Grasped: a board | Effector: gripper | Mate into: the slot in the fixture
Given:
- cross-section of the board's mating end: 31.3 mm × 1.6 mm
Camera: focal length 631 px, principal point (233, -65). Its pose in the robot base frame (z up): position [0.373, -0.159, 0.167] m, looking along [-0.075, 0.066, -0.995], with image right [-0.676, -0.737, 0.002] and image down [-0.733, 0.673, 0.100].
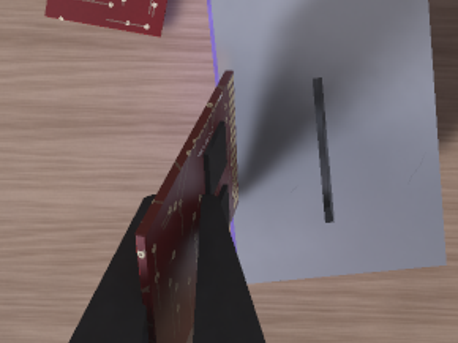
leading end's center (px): (232, 137)
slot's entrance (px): (323, 151)
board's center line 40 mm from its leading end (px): (158, 303)
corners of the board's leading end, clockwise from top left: (225, 69), (233, 70), (239, 201), (231, 200)
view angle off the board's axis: 39°
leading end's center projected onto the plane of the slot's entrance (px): (232, 130)

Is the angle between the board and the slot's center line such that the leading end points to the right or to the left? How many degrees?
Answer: right, 18°

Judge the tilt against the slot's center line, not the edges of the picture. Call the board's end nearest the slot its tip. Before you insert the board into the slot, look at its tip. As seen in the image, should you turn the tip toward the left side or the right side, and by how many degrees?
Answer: The left side, 18 degrees

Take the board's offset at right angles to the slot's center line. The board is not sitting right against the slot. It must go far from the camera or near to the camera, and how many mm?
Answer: Far from the camera, by 7.6 mm.

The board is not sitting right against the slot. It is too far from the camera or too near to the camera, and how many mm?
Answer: Too near to the camera, by 7.6 mm.

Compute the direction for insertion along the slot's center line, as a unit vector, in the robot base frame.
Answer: [0.00, 0.00, -1.00]

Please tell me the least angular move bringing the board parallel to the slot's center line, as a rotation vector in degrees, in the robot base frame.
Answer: [20, -1, 0]

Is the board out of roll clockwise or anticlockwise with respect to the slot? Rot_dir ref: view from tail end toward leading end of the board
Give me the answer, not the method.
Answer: clockwise

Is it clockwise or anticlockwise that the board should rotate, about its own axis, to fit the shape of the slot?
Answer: anticlockwise

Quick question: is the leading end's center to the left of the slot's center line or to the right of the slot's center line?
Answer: left

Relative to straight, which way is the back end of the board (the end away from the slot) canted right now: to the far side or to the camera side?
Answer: Far side
